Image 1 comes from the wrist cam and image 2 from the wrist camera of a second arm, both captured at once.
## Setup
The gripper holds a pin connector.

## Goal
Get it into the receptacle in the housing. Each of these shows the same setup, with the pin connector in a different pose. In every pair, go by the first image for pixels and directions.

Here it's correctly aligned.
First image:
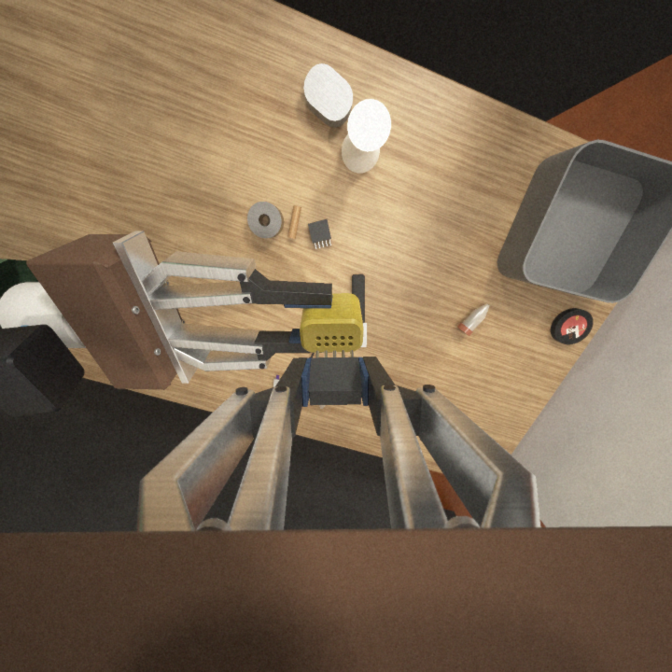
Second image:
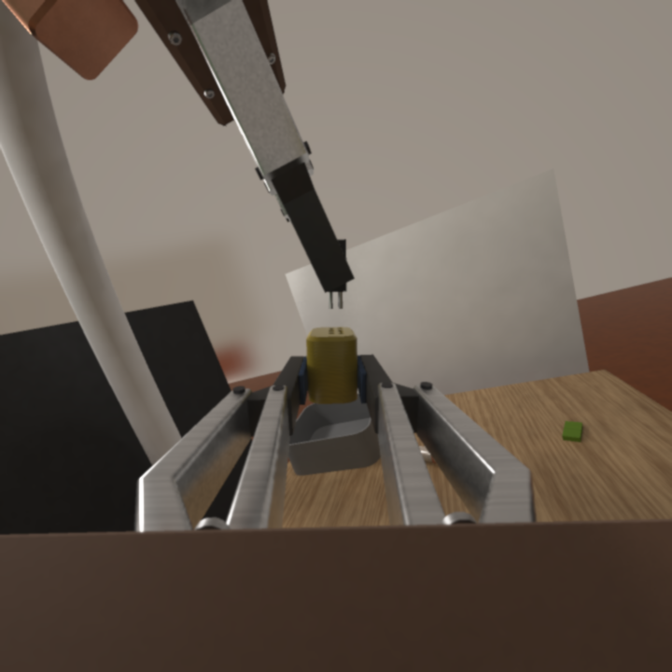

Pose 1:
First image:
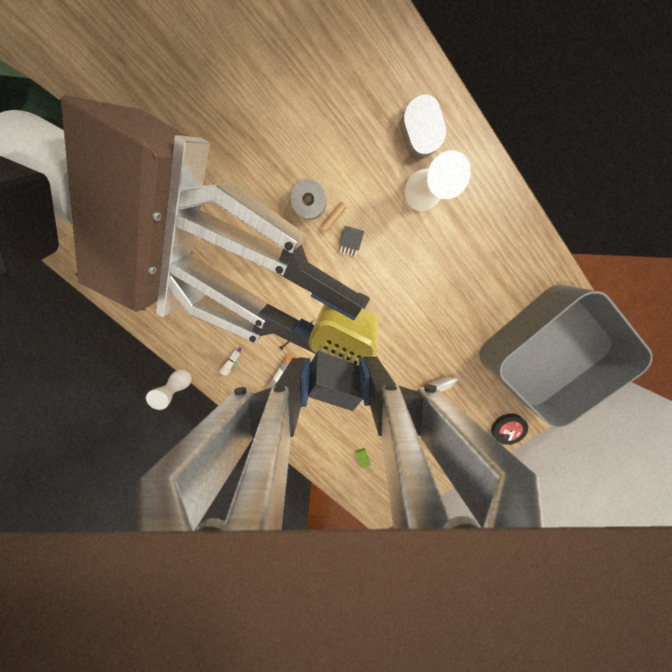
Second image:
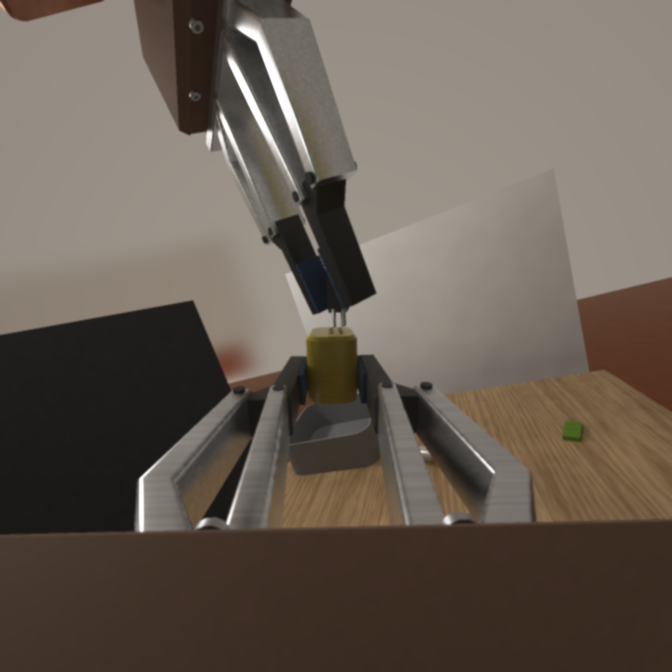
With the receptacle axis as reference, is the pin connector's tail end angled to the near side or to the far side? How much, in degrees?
2° to the far side

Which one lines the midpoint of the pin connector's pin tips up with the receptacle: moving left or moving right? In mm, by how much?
4 mm right

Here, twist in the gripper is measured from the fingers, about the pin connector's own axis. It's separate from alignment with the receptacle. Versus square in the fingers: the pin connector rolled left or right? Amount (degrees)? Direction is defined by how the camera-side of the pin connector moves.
27° right
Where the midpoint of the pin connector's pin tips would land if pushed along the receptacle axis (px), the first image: (335, 351)

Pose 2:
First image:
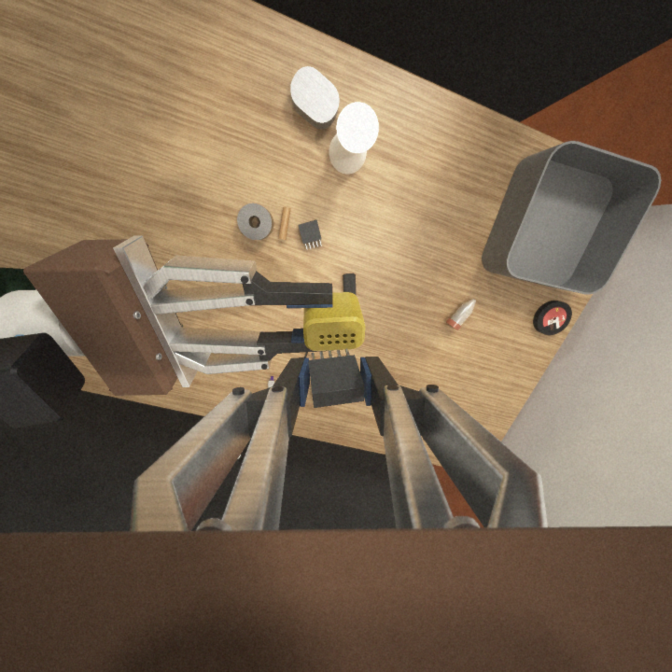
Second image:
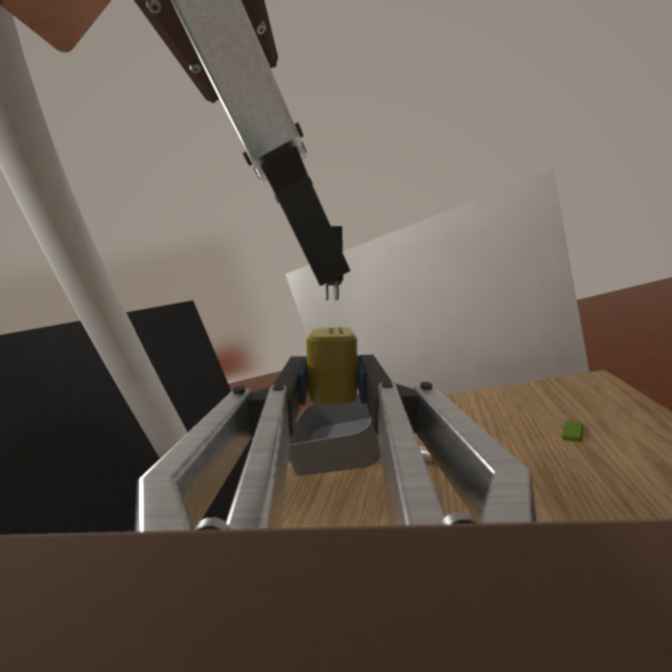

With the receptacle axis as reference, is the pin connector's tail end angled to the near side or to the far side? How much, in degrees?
0°

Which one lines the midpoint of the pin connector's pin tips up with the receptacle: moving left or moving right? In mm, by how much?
6 mm right

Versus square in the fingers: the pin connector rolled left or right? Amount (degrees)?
1° left
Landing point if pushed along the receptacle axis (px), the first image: (328, 337)
